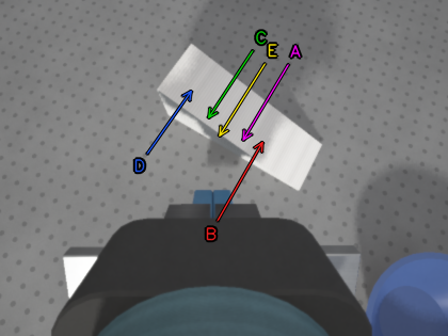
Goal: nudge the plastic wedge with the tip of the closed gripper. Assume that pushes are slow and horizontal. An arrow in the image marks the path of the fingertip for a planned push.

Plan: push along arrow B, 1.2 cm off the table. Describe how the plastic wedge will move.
It slides, and turns counterclockwise by about 20° (seen from above).
